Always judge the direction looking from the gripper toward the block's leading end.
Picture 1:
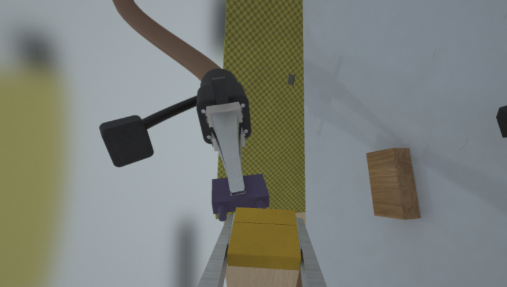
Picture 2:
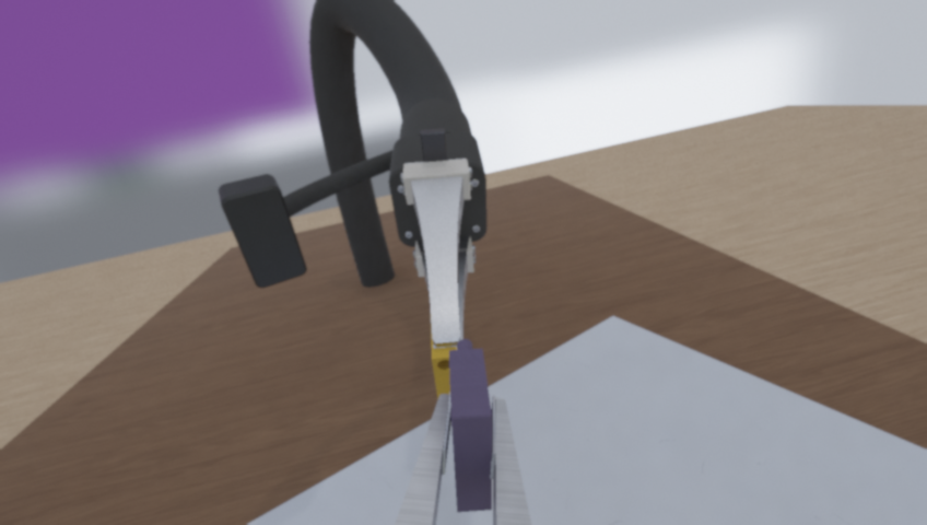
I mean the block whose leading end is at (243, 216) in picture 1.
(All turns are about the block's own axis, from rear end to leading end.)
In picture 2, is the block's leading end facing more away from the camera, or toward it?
Away

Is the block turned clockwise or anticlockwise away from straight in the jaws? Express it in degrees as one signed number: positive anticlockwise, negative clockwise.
4.0
